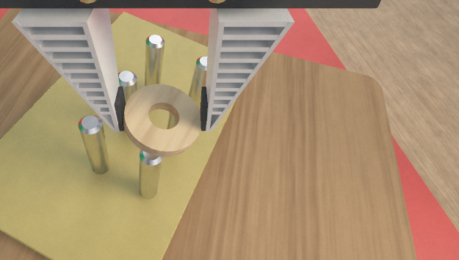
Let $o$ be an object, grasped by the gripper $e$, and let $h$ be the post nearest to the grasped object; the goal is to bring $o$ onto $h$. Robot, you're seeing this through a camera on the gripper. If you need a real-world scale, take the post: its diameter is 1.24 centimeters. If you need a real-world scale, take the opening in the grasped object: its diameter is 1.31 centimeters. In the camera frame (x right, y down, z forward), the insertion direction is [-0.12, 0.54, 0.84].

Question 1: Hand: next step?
Tilt the object's back end 8 degrees left, pivoting on its leading end. Move the object 0.0030 m left. Then slide it straight on.
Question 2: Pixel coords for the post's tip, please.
(151, 152)
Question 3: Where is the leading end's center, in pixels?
(161, 122)
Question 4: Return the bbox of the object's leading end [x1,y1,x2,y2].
[123, 91, 198, 156]
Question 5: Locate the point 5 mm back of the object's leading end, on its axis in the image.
(164, 115)
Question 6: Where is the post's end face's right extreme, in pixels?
(160, 153)
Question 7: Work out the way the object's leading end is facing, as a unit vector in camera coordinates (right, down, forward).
[-0.25, 0.52, 0.82]
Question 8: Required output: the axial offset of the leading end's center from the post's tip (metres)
0.0294 m
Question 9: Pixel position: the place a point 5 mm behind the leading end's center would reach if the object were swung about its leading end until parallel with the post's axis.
(162, 115)
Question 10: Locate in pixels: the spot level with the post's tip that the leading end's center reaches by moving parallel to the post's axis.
(157, 152)
